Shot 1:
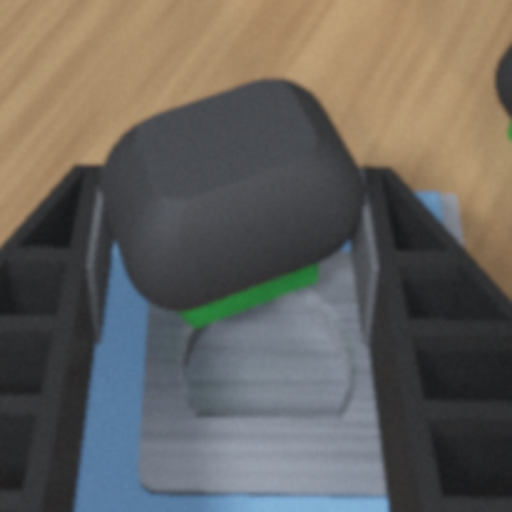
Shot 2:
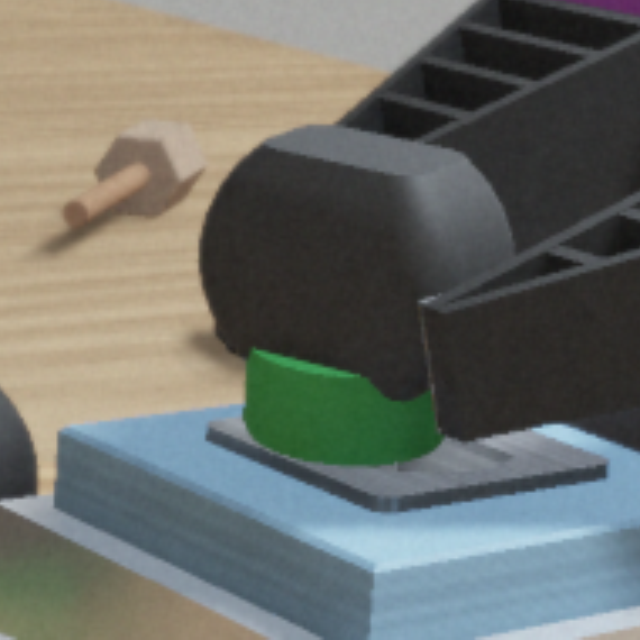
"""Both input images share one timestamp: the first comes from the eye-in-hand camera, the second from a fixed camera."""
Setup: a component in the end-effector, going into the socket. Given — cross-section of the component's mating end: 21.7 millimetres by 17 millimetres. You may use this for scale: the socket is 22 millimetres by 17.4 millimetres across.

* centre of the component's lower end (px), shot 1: (240, 269)
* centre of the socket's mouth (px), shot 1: (266, 361)
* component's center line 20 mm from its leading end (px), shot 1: (230, 188)
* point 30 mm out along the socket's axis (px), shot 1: (274, 257)
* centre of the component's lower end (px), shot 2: (345, 431)
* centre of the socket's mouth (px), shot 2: (407, 442)
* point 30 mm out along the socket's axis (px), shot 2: (427, 169)
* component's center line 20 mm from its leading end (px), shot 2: (357, 248)
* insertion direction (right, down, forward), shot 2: [-0.07, 1.00, 0.06]
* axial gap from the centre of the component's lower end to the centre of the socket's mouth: 3.3 mm
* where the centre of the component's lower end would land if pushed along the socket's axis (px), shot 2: (342, 462)
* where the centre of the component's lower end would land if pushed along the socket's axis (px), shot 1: (240, 280)
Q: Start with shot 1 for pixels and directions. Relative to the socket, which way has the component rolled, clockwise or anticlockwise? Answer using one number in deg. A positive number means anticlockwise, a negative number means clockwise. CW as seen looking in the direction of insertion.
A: +21
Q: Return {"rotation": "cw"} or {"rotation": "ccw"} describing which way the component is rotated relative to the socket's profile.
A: {"rotation": "ccw"}
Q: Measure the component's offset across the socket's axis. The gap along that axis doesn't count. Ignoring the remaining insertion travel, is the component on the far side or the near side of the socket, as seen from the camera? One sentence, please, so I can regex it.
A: It is on the far side.
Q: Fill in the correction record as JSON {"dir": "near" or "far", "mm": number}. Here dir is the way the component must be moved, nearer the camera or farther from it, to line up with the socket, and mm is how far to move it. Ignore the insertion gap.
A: {"dir": "near", "mm": 11.4}
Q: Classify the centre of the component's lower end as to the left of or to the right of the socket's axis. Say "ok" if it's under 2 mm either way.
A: left
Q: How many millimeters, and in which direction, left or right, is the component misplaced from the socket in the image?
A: 4.1 mm, left
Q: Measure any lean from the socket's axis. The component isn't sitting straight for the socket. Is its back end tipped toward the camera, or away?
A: Away
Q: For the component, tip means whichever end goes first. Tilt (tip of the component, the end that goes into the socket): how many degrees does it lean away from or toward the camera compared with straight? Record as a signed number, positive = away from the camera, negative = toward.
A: -3°
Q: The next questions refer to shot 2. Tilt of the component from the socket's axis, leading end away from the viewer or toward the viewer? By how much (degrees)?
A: away, 5 degrees
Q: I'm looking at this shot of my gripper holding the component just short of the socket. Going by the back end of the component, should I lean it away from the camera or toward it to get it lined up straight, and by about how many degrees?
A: Away from the camera, 5°
